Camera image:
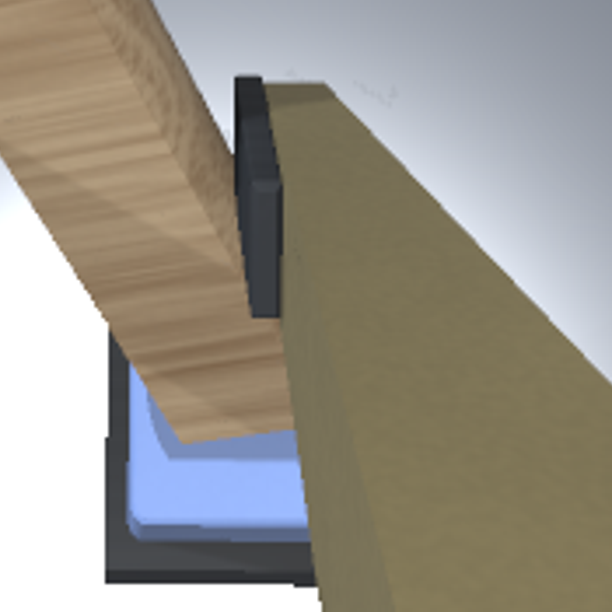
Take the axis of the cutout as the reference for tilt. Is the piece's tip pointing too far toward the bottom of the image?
Yes
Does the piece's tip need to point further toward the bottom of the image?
No
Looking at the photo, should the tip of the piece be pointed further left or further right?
It should be pointed further left.
